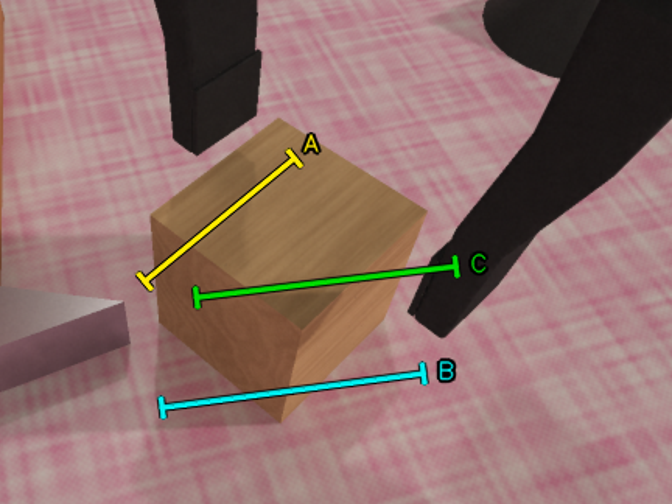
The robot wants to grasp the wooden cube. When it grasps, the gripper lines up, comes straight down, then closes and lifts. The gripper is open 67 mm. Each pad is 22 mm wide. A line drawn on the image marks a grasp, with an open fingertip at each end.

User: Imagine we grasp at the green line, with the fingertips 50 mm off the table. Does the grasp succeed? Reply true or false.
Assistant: false
